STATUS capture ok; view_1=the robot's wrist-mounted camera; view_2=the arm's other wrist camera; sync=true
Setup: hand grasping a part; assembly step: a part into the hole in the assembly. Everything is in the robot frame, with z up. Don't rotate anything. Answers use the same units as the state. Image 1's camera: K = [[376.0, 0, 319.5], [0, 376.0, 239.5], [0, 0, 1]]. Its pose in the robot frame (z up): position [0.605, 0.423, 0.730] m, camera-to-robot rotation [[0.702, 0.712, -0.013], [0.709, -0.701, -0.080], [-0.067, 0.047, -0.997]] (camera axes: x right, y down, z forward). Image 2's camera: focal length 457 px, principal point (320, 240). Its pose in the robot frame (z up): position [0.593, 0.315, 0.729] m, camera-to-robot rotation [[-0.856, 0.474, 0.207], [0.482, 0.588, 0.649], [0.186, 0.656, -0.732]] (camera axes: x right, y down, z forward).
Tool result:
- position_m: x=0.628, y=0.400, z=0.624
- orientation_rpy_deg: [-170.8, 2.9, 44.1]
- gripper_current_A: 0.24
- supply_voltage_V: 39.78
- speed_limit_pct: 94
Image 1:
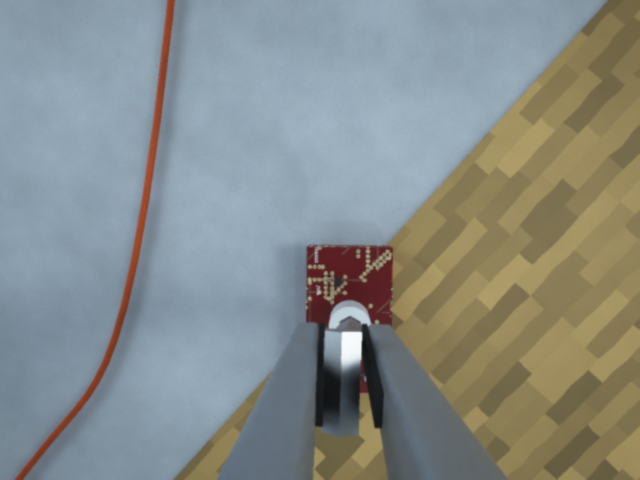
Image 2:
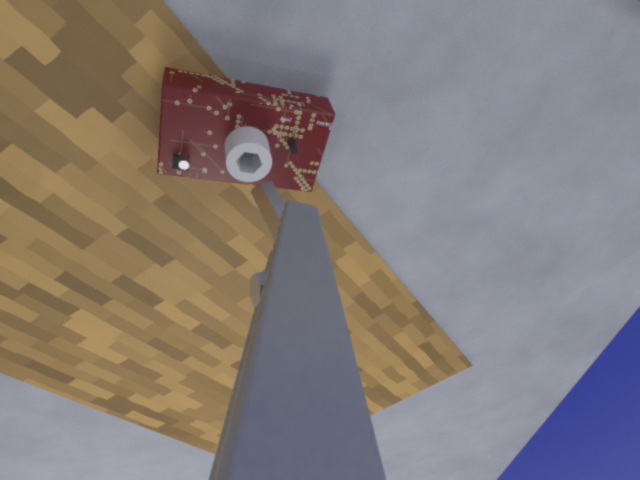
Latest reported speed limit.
94%
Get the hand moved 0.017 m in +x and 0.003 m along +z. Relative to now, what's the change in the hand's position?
x=0.017, y=0.000, z=0.003
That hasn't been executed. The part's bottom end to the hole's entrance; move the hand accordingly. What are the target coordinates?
x=0.630, y=0.397, z=0.607
